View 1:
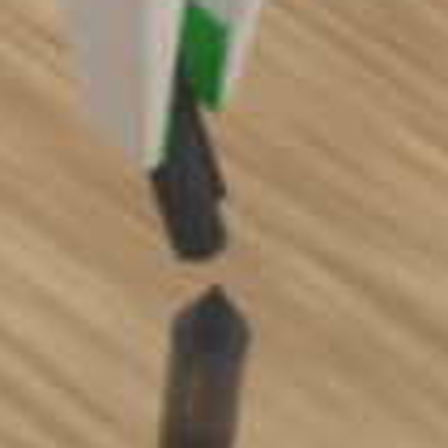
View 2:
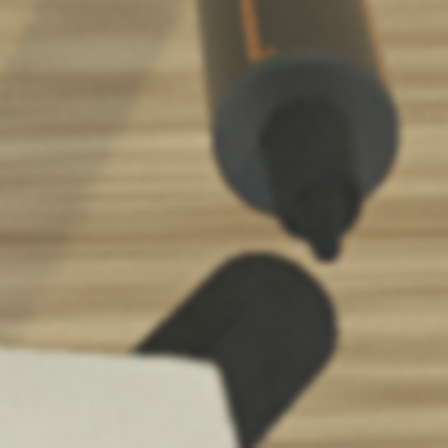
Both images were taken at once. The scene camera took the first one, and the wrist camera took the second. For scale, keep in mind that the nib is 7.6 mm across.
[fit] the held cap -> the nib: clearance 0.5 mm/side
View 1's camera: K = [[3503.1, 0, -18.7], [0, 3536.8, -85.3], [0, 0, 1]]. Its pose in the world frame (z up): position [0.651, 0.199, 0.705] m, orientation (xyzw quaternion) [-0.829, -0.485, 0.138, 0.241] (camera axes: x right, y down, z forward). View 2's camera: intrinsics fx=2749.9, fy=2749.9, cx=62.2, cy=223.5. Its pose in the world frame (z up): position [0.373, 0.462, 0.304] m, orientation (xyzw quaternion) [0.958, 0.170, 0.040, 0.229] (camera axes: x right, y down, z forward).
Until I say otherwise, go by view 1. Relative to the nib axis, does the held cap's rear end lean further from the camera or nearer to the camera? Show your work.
Leading end at [200, 243]
20 mm back along its center line: [173, 164]
If it were straight, that would be at [207, 191]
The difference has a component of 27.7 px further from the camera
At about 5.0 px/mm, that's 27.7 / 5.0 = 5.5 mm
Its rear end leans asin(5.5 / 20) = 16° that way, so its leading end points nearer to the camera
Answer: further
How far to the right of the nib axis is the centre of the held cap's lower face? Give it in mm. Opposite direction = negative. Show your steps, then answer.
Leading end at [200, 243], nib at [216, 288]
Gap along the axis ≈ 11.1 mm
Pushed straight on, it lands at [197, 271]
Its miss has a component of 21.4 px to the left
Scale that way ≈ 5.43 px/mm
Offset = 21.4 / 5.43 = 3.9 mm
Answer: -3.9
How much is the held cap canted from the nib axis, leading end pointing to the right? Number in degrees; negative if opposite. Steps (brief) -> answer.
Leading end at [200, 243]
20 mm back along its center line: [173, 164]
If it were straight, that would be at [207, 191]
The difference has a component of 36.9 px to the left
At about 5.63 px/mm, that's 36.9 / 5.63 = 6.6 mm
Its rear end leans asin(6.6 / 20) = 19° that way, so its leading end points to the right
Answer: 19
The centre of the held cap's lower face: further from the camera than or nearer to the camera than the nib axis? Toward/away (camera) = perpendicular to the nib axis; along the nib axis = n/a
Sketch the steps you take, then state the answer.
View 1: leading end at [200, 243], nib at [216, 288]
View 2: leading end at [270, 318], nib at [326, 251]
Let g be the gap along the axis, d the offset away from view 1's camera, and s the offset to the right in view 1
s ≈ -3.9 mm
In view 1 it looks 7.6 mm out along the axis: 0.45 g + 0.89 d + 0.01 s = 7.6
In view 2 it looks 3.9 mm out along the axis: 0.47 g - 0.83 d - 0.3 s = 3.9
Solving: g = 11.1 mm, d = 3.0 mm
Answer: further
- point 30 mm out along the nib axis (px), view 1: [227, 212]
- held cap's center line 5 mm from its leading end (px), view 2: [244, 346]
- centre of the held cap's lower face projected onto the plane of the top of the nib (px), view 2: [260, 245]
